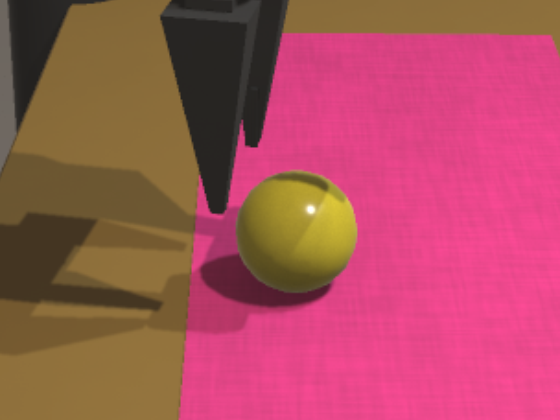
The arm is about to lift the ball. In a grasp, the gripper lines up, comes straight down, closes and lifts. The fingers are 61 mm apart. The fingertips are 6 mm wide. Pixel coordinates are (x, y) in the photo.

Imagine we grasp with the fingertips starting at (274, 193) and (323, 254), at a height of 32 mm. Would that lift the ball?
Yes
